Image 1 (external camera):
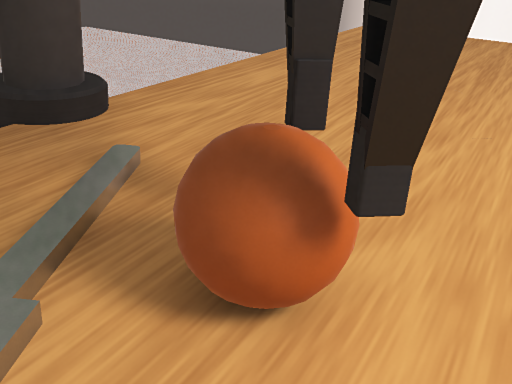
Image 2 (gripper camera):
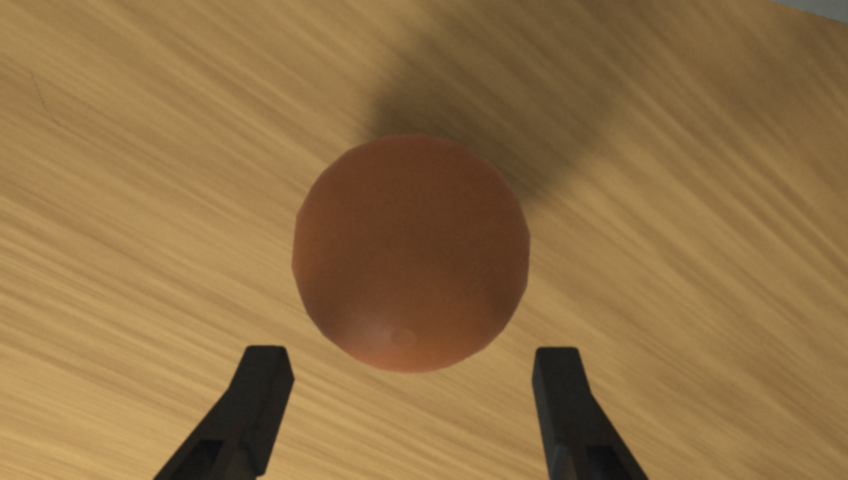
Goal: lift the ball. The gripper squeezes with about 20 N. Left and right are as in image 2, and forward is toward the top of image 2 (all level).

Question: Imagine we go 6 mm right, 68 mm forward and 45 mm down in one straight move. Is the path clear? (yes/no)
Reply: no
